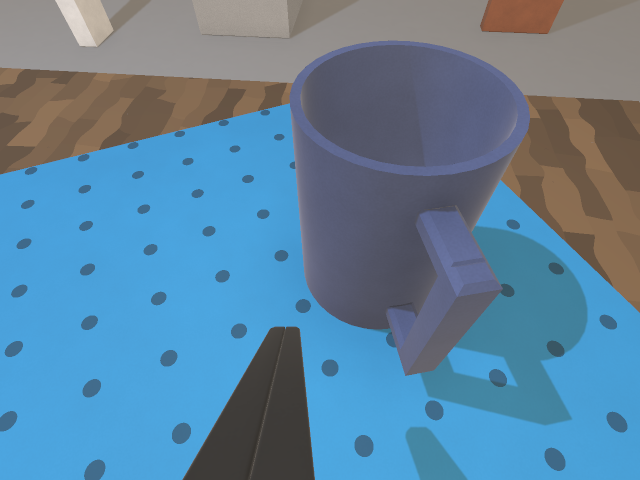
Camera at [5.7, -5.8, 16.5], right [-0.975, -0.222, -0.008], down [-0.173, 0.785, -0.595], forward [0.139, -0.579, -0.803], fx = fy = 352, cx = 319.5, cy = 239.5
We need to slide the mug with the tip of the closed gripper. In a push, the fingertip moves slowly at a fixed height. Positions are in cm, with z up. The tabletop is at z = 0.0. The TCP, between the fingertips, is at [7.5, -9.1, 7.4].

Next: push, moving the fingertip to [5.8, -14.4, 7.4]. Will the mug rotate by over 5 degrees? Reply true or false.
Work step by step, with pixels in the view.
The push goes from [285, 333] to [376, 202].
In the view, it goes mostly up.
The center of mass is at [386, 222]. Projected to the push's height, it's at [397, 172].
The push's line passes through the center of mass.
Pushing up, through the center of mass, slides it with almost no turn.
Answer: false
